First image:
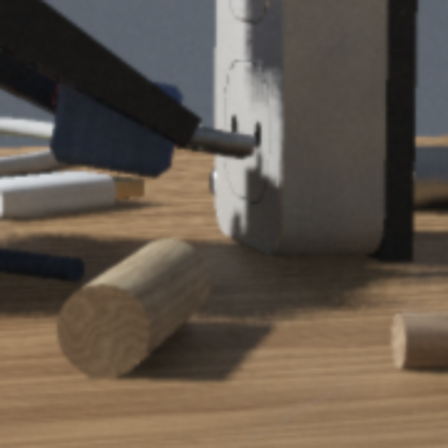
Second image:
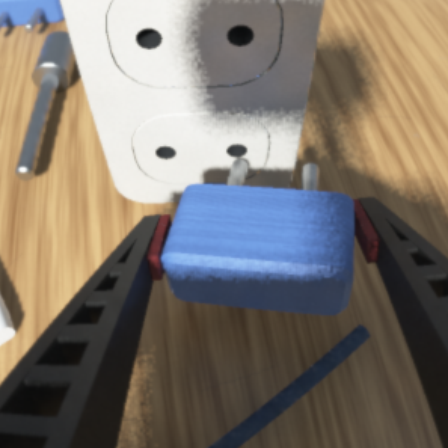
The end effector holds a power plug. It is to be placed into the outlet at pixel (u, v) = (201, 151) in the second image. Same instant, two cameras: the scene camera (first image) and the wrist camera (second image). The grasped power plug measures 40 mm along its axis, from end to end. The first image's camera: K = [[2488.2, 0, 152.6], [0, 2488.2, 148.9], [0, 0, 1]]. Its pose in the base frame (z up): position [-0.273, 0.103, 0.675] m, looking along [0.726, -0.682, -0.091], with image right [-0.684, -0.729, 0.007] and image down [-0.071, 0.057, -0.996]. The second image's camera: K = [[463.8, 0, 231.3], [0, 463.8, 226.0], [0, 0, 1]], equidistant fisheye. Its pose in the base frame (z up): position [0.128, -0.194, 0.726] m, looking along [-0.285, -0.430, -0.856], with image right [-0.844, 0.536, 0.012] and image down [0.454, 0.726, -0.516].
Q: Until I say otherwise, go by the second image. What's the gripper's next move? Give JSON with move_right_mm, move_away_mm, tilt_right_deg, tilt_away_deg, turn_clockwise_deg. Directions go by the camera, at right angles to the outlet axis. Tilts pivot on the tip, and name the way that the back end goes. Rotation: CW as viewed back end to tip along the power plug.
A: {"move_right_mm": -19.5, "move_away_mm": -3.0, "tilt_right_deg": 12, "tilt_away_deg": 10, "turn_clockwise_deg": 6}
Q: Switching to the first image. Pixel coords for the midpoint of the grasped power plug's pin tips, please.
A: [251, 148]
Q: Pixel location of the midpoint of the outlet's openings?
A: [245, 131]
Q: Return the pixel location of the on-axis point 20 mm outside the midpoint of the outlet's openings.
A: [152, 132]
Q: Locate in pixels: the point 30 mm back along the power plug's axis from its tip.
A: [104, 123]
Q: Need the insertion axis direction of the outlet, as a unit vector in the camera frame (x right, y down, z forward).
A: [0.97, -0.01, 0.22]
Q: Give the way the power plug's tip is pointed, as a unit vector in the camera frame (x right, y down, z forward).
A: [0.99, 0.17, 0.03]
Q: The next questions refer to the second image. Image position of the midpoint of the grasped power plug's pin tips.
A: [275, 166]
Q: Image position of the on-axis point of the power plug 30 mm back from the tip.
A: [260, 255]
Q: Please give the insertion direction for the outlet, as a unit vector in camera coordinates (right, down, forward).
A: [-0.04, -0.86, 0.52]
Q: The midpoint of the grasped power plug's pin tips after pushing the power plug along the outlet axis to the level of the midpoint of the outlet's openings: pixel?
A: [274, 154]
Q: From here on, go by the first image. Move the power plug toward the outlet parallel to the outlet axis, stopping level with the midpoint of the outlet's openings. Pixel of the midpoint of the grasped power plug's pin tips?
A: [271, 148]
